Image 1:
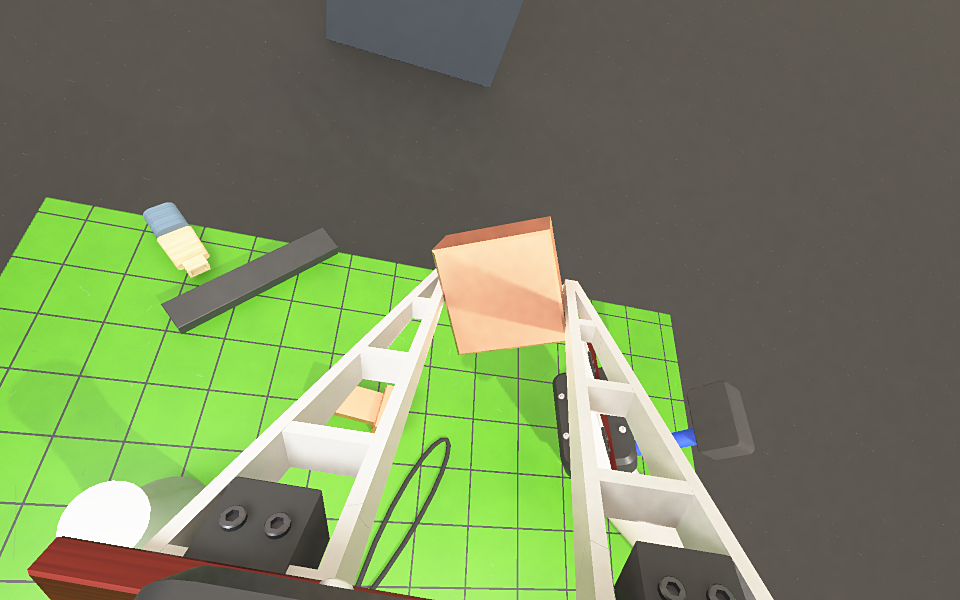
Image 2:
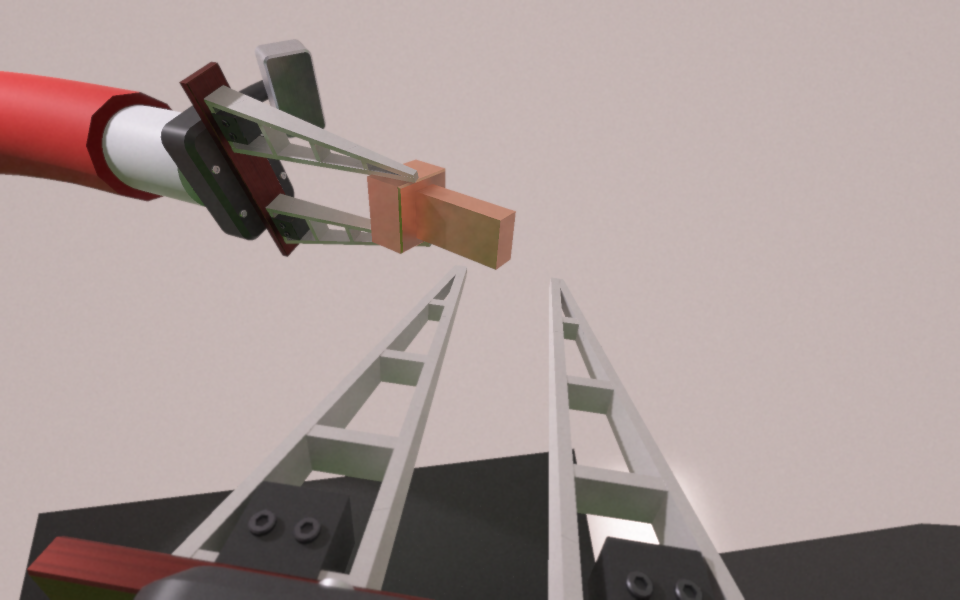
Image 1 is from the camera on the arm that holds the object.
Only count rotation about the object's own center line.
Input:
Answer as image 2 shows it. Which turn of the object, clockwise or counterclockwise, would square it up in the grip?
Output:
Counterclockwise
